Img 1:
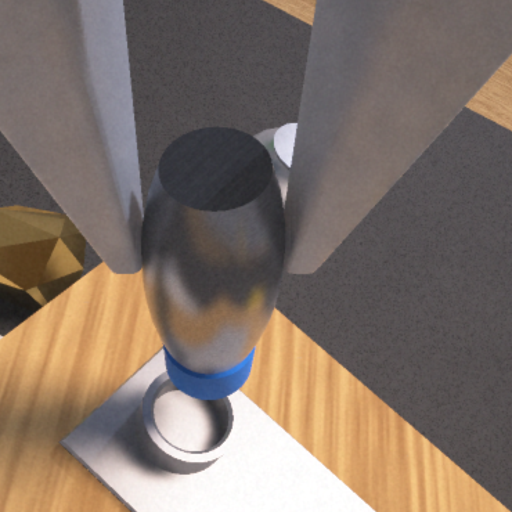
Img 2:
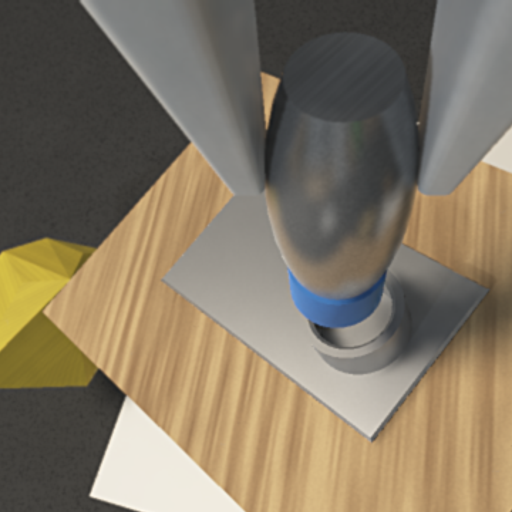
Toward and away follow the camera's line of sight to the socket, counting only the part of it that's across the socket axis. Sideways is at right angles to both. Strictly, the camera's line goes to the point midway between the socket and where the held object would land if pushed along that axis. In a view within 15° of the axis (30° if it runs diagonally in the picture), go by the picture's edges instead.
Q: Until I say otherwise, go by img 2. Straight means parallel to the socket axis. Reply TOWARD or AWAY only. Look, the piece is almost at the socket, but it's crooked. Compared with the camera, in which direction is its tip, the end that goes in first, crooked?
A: AWAY
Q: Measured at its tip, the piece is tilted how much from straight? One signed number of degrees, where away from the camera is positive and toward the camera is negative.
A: +7°
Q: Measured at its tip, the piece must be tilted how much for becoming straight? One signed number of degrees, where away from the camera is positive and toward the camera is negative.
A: -7°
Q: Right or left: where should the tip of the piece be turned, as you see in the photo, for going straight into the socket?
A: right
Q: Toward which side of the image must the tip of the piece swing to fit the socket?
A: Right
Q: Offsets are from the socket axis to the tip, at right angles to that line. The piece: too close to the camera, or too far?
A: Too close
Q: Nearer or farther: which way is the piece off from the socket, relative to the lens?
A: Nearer
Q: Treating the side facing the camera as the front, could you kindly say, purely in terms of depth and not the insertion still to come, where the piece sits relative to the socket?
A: In front of it
